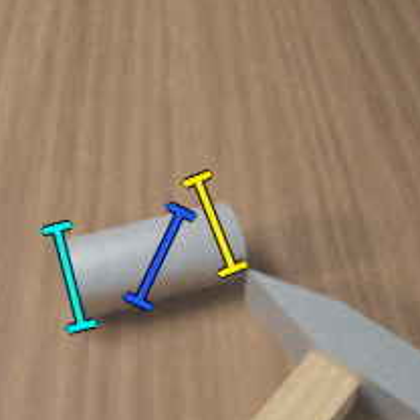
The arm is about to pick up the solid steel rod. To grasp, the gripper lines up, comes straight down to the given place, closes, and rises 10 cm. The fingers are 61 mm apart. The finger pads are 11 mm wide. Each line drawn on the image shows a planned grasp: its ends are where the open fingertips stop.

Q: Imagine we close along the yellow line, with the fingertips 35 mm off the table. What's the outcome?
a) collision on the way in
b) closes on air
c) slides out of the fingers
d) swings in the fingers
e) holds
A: c
